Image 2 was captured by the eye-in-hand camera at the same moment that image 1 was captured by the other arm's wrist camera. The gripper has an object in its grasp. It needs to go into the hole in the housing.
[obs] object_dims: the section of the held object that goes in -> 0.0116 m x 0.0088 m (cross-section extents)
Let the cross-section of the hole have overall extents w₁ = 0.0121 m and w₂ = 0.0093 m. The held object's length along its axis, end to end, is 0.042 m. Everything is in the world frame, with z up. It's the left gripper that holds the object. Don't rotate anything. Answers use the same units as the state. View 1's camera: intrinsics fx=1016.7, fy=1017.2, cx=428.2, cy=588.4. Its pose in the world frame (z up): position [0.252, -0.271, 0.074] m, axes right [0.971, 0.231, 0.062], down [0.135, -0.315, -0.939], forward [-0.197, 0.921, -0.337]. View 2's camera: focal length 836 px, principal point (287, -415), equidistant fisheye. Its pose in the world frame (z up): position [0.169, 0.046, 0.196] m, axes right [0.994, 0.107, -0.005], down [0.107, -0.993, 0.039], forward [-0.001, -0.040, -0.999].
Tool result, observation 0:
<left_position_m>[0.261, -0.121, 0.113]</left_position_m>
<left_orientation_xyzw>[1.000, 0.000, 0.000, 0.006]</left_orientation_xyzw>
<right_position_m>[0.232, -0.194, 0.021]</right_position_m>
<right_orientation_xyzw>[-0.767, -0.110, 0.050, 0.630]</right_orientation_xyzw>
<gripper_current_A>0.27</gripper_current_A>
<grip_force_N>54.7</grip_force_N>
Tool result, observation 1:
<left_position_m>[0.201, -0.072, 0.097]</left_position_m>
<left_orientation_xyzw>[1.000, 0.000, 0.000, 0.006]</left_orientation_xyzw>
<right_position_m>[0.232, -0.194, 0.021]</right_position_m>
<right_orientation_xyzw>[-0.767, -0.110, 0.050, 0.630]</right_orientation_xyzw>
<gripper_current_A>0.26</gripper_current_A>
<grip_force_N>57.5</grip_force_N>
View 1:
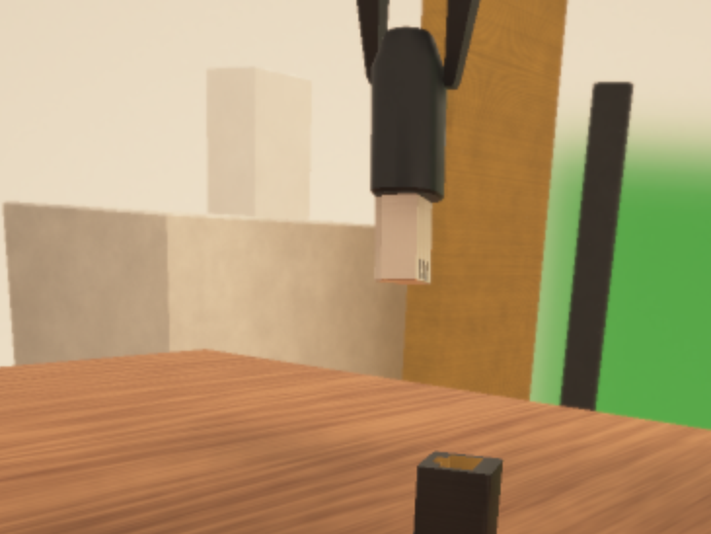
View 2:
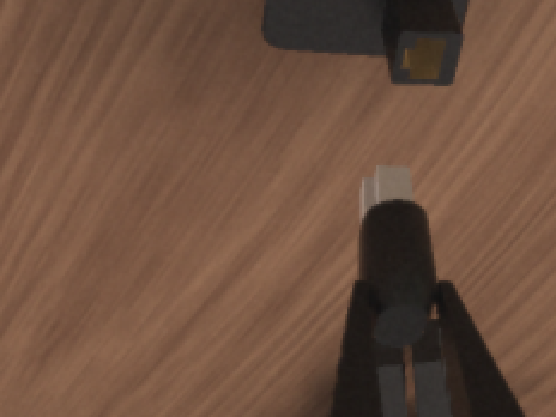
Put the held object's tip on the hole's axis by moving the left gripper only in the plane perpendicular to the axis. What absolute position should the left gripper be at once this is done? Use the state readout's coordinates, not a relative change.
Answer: [0.212, -0.062, 0.097]

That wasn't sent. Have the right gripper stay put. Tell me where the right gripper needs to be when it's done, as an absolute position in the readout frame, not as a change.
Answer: [0.232, -0.194, 0.021]
